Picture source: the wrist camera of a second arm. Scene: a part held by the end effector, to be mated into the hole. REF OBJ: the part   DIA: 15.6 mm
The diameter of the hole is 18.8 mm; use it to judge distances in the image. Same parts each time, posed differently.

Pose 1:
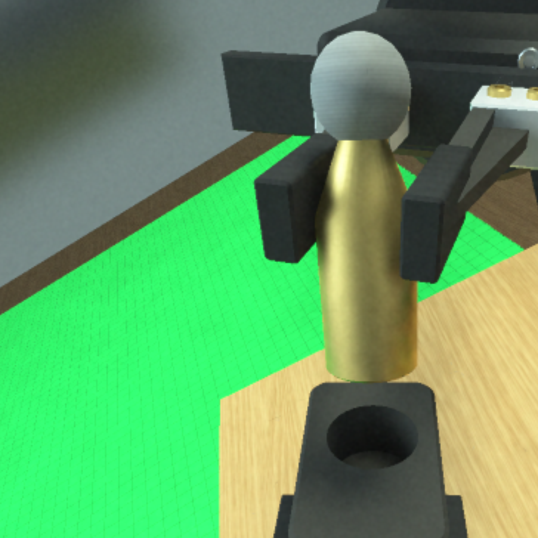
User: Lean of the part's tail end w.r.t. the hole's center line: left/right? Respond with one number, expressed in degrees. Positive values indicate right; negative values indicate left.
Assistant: -2
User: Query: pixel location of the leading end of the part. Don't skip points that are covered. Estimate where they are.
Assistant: [371, 366]

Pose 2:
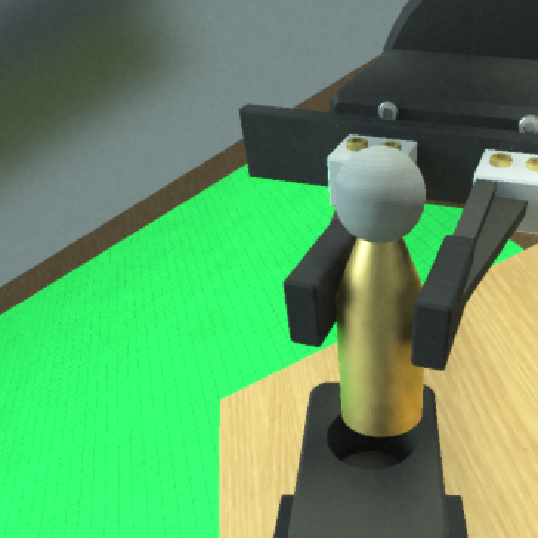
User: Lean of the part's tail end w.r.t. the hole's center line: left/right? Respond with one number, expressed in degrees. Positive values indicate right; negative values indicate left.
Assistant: -1
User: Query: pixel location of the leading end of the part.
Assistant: [382, 413]

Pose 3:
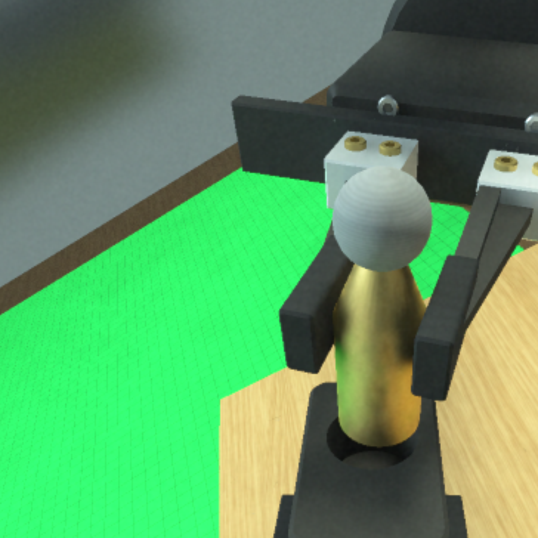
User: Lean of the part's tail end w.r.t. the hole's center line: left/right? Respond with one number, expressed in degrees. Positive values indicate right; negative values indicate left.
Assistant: +1
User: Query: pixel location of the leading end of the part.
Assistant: [379, 417]

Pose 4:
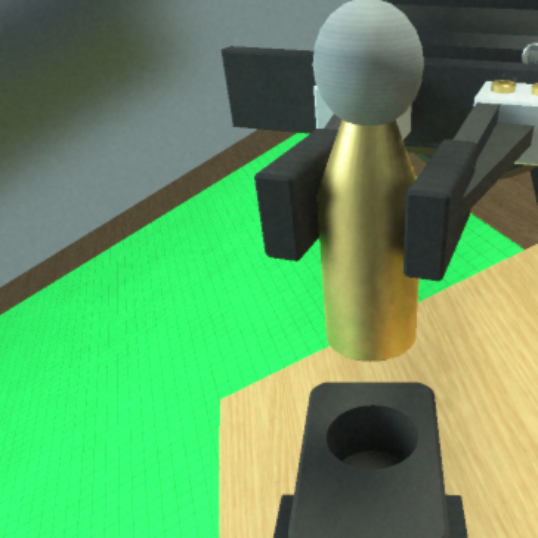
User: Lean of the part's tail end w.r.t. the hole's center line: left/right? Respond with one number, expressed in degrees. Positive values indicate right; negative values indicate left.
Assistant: 0
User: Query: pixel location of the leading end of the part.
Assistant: [371, 336]

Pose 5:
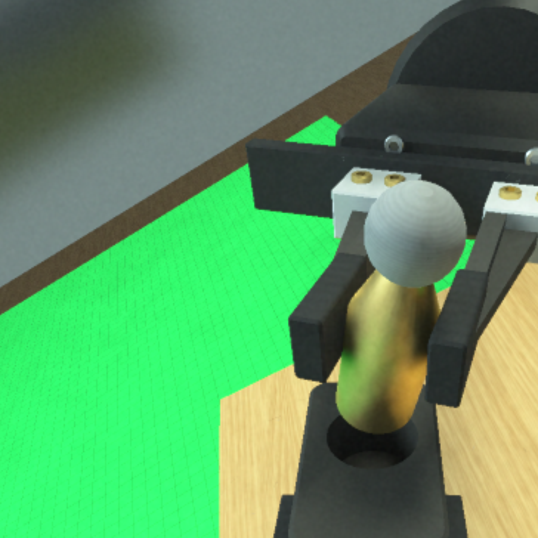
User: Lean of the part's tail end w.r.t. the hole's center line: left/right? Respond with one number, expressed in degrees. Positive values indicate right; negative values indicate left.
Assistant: +8
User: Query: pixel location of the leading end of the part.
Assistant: [375, 401]
